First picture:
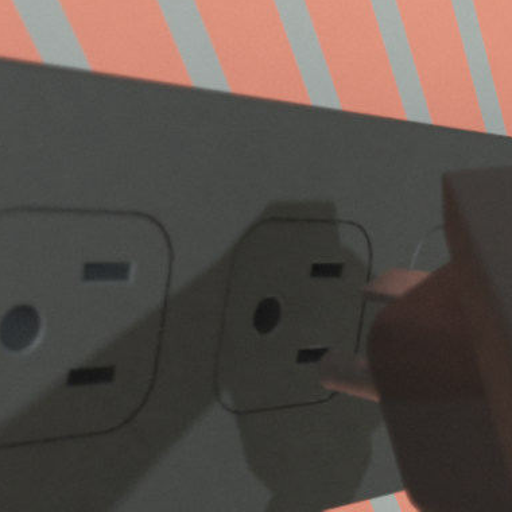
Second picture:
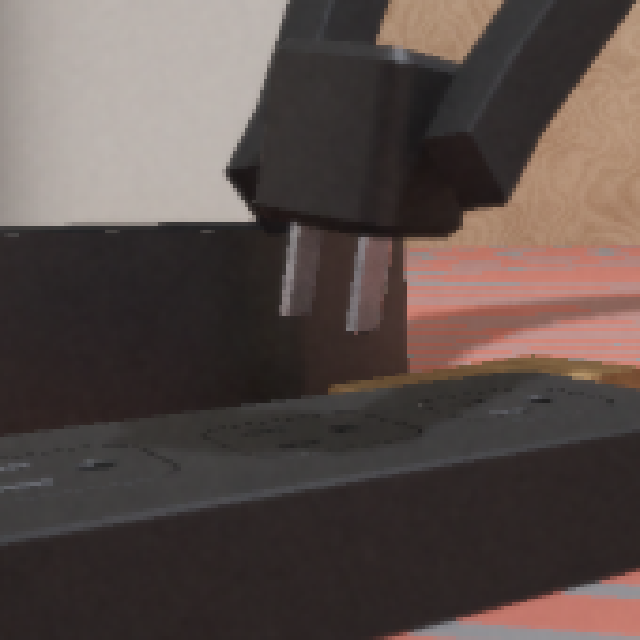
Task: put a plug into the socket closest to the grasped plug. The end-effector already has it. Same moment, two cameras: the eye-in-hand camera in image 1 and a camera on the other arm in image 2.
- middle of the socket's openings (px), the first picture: (297, 314)
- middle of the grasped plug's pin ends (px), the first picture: (360, 345)
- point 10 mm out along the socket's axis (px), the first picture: (350, 332)
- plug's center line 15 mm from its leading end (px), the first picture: (450, 364)
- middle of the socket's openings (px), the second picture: (312, 433)
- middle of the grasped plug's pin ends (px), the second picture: (346, 322)
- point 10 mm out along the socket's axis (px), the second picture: (310, 369)
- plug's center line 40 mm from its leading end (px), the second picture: (379, 73)
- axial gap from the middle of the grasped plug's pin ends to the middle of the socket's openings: 16.9 mm
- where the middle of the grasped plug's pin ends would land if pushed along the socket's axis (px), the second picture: (349, 428)
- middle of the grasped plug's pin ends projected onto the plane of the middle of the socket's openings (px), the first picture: (267, 313)

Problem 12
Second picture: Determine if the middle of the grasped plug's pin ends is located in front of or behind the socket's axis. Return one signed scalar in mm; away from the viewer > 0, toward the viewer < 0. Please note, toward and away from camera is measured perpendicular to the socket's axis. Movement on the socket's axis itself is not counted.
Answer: +2.6

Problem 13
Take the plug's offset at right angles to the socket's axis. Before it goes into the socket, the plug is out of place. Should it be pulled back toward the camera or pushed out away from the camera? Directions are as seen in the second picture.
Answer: Pulled back

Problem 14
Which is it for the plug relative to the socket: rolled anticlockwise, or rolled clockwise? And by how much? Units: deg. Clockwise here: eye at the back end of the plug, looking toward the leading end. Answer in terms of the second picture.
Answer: anticlockwise, 27 degrees

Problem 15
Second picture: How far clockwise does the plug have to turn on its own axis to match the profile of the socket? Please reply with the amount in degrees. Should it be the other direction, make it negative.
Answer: +27

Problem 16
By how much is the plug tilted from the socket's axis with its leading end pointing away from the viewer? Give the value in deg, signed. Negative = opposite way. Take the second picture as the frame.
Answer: +4

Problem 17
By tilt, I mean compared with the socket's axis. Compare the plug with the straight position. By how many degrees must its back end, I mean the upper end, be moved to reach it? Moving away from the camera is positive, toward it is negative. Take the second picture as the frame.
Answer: +4°

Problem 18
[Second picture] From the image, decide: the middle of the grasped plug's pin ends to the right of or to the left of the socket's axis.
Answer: right

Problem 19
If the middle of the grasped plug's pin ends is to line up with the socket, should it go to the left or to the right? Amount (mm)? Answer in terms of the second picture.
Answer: left, 5.8 mm

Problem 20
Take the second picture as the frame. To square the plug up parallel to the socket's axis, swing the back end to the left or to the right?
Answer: left

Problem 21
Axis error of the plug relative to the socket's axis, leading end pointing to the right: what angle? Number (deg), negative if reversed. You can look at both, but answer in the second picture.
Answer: -9
